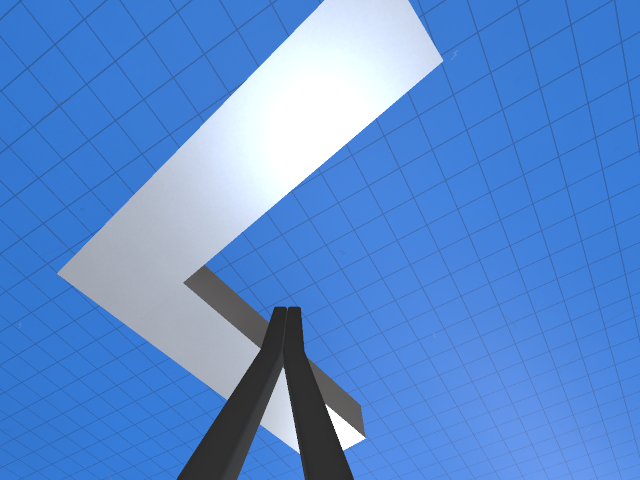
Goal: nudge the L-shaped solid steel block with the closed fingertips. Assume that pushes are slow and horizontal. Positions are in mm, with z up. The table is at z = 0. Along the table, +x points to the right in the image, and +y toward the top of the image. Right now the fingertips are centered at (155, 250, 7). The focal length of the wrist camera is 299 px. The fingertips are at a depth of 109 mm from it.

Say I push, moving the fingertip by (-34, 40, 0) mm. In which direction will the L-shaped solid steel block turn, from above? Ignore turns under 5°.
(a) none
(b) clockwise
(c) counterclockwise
a

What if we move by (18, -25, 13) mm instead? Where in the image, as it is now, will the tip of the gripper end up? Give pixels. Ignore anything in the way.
(337, 397)

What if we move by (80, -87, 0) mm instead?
(462, 465)

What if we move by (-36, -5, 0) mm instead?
(189, 329)

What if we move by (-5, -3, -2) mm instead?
(276, 321)
